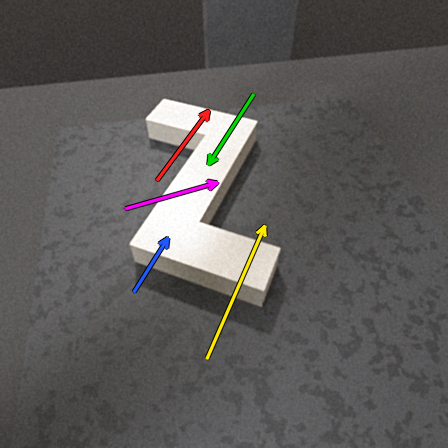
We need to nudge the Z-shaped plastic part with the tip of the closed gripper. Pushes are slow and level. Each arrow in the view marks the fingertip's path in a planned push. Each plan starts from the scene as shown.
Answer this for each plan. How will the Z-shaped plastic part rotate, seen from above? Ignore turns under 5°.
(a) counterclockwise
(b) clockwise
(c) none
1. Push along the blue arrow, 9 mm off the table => c
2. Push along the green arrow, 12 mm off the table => c
